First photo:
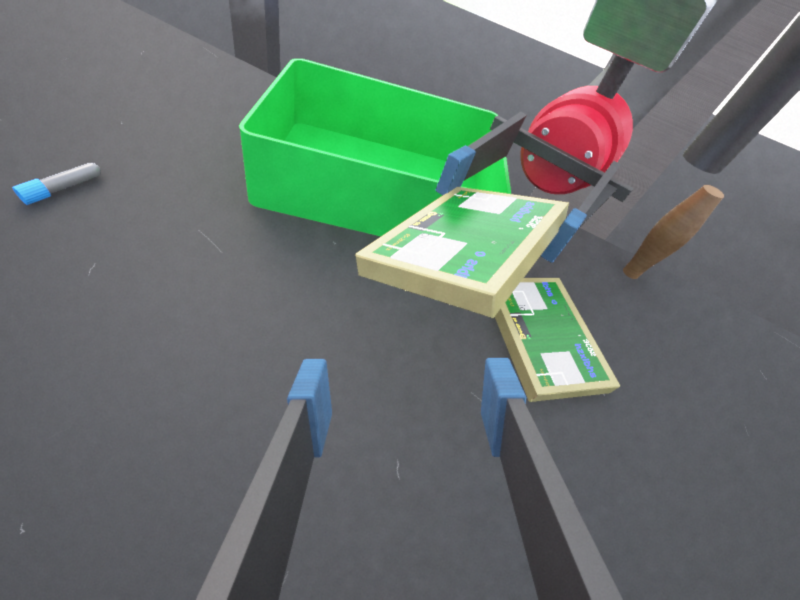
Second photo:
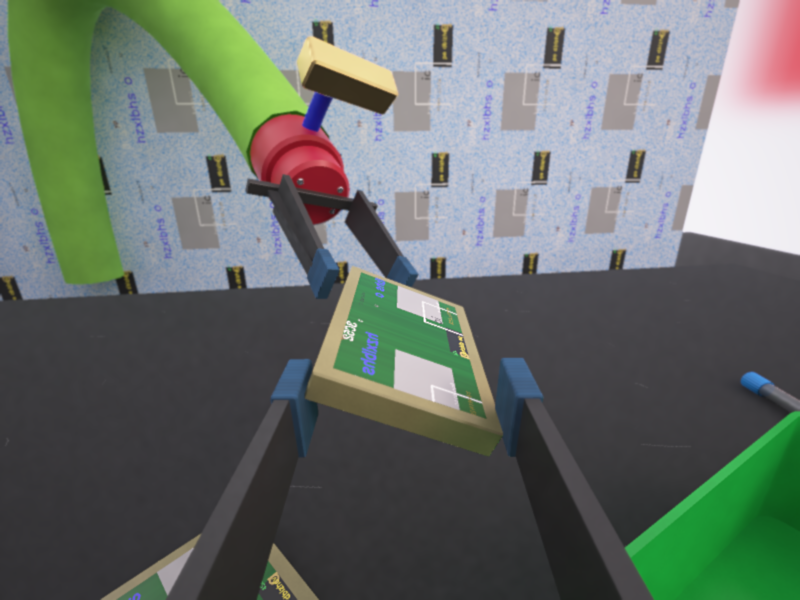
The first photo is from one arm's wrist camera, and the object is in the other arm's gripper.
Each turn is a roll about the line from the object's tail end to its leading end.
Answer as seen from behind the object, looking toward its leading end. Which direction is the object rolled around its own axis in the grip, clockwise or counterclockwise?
Clockwise

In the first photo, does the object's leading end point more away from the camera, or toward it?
Toward
